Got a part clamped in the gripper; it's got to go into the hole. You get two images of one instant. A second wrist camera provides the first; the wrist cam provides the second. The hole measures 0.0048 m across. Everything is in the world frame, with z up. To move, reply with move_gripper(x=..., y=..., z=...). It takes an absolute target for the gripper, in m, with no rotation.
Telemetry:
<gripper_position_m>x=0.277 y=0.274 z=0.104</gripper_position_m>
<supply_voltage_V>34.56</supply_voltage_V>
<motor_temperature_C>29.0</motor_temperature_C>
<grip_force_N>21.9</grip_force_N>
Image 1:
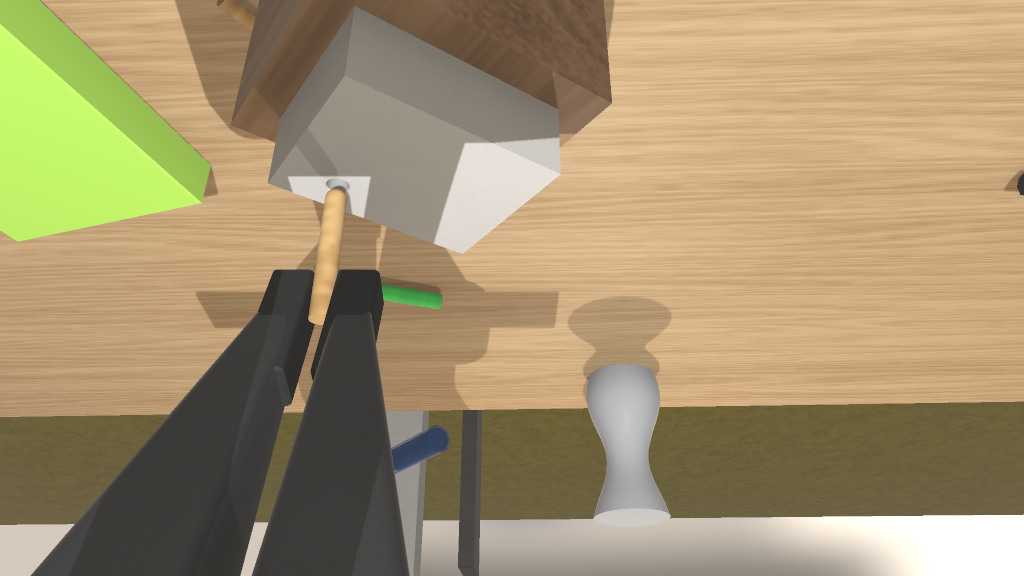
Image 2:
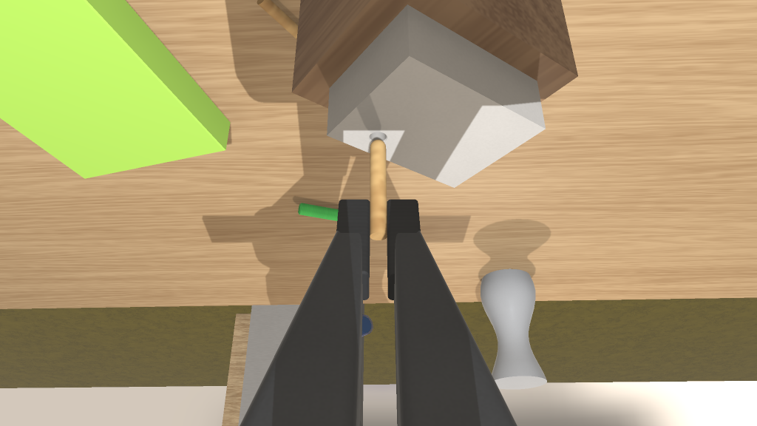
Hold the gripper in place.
move_gripper(x=0.277, y=0.274, z=0.104)
